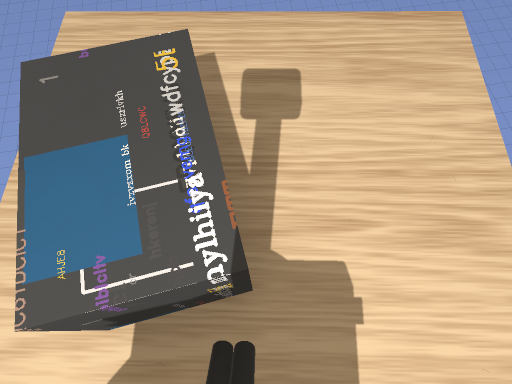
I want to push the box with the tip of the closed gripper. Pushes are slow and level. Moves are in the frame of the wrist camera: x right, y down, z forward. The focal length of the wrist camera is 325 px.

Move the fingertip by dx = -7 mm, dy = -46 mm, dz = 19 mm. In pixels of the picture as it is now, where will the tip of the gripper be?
(221, 224)

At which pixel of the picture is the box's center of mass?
(146, 186)

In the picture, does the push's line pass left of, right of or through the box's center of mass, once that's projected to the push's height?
Right of it

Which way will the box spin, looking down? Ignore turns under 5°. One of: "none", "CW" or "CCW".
CCW

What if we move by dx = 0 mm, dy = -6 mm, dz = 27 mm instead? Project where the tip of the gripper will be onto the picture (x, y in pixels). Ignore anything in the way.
(238, 308)

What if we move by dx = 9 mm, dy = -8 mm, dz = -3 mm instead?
(259, 333)

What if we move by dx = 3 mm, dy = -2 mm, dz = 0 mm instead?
(241, 346)

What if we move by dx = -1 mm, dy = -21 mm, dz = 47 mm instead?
(237, 267)

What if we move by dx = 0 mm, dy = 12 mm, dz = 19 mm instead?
(236, 358)

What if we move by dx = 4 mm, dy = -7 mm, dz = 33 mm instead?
(246, 303)
